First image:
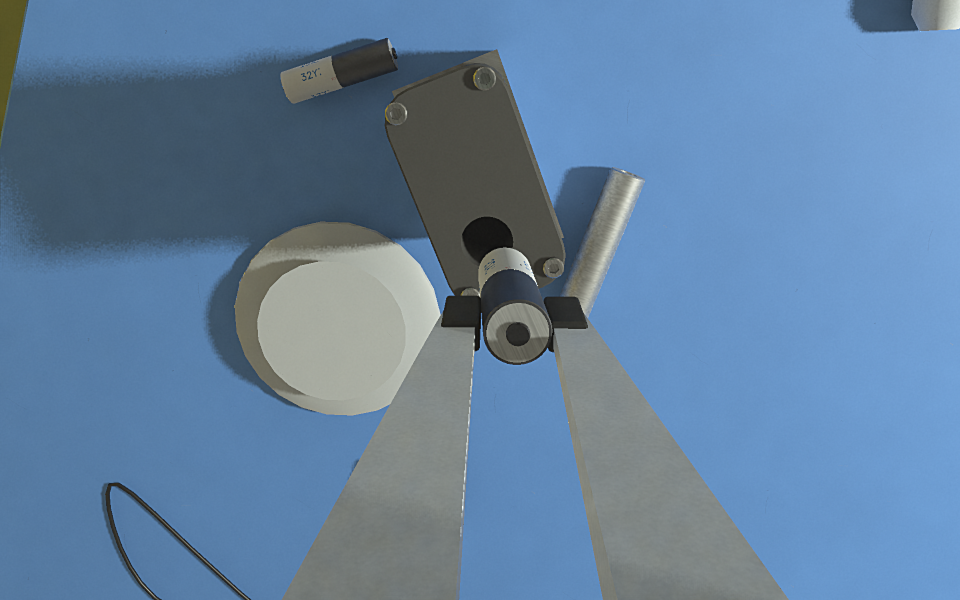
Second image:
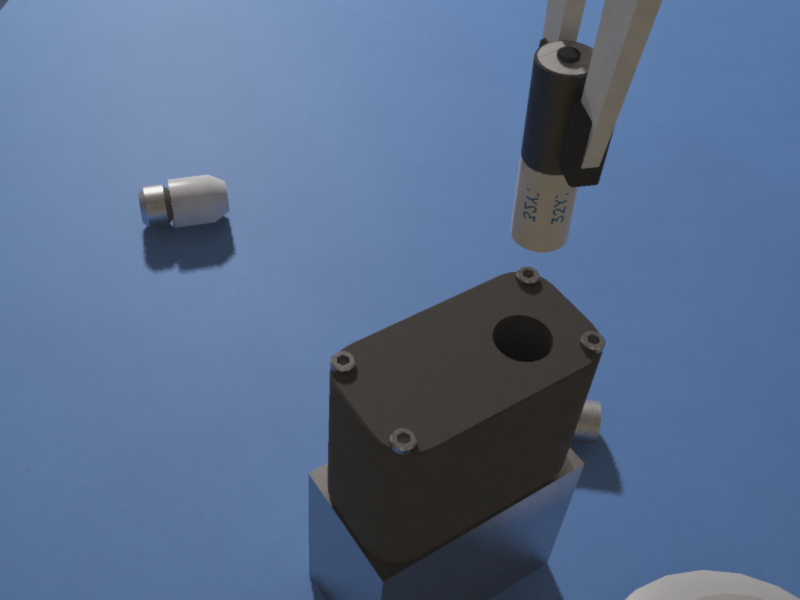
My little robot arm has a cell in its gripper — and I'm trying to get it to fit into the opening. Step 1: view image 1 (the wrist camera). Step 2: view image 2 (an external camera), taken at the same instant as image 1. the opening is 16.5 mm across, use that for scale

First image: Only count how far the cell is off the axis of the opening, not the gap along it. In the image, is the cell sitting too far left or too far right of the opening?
Right

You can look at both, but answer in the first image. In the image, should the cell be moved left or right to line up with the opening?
Left

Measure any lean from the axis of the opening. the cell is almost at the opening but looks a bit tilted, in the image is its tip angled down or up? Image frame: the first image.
its tip is angled down.

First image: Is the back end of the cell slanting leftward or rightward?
It slants rightward.
